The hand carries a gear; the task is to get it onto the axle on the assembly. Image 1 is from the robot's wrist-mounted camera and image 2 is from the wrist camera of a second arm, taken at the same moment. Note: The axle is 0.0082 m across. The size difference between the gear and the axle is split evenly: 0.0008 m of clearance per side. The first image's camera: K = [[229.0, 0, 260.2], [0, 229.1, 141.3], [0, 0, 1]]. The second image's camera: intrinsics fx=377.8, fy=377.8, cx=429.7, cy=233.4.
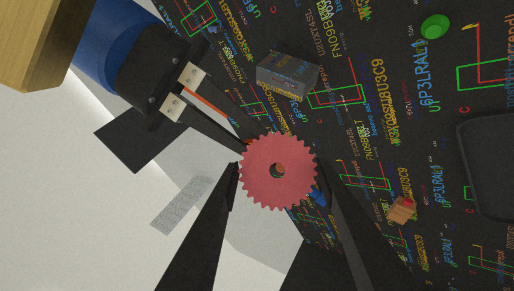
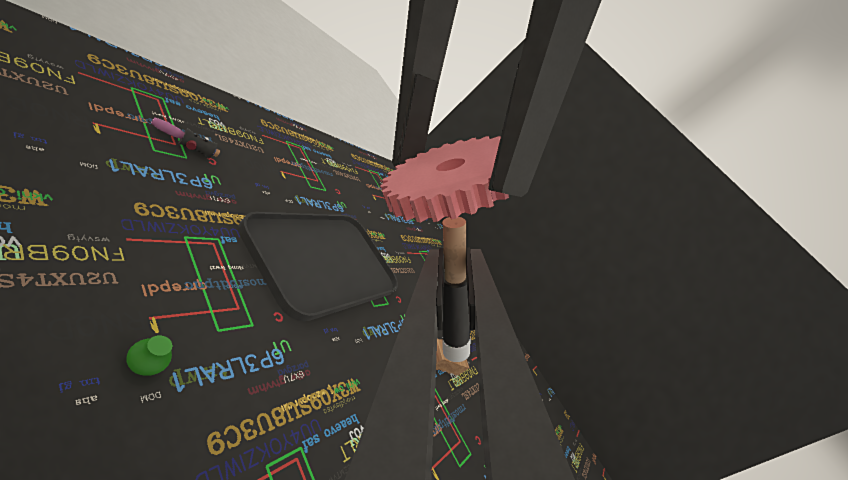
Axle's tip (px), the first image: x=281, y=166
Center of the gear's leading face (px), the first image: x=277, y=170
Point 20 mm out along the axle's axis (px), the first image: x=276, y=170
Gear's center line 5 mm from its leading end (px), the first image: x=277, y=170
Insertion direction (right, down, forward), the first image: [0.22, -0.01, 0.98]
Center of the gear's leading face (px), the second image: x=455, y=184
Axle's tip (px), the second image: x=454, y=222
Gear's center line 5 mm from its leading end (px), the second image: x=452, y=170
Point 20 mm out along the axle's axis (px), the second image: x=453, y=168
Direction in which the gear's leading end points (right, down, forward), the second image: [0.27, 0.84, 0.48]
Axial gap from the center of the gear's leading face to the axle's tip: 14.4 mm
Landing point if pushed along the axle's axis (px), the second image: x=456, y=222
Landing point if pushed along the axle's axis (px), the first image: x=280, y=167
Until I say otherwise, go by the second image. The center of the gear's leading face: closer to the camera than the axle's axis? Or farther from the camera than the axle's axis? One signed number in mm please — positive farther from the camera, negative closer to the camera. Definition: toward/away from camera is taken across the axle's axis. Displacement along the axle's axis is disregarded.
-0.2
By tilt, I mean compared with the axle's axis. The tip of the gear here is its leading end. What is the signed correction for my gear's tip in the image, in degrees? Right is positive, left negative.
-13°
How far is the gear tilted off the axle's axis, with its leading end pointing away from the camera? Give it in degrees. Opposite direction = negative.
-1
